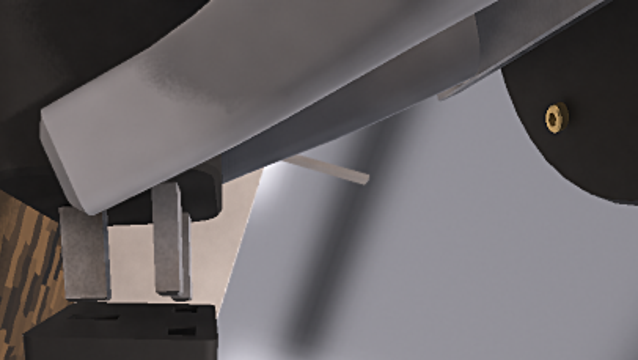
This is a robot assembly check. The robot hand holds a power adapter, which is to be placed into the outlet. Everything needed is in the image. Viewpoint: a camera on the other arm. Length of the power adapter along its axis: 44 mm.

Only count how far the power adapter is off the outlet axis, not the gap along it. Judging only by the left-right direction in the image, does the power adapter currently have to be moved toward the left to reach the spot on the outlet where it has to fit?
No
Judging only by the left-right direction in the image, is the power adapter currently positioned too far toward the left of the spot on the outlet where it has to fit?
Yes
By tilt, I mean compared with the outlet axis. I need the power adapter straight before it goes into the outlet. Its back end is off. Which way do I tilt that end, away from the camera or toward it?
Toward the camera.
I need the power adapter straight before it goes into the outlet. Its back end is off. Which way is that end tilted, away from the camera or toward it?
Away from the camera.
